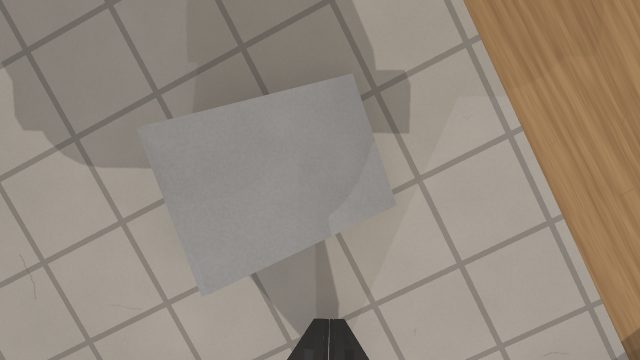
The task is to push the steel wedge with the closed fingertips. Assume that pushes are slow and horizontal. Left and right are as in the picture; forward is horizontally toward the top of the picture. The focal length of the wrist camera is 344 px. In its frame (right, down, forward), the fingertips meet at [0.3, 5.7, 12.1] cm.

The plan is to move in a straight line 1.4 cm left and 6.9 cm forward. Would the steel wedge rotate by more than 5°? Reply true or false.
true
